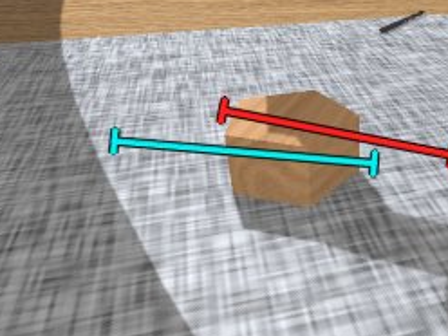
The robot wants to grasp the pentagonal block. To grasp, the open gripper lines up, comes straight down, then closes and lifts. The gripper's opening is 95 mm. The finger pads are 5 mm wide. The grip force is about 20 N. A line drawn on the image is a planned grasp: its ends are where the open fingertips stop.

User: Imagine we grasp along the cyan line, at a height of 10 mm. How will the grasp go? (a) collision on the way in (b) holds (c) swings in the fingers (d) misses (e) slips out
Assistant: b
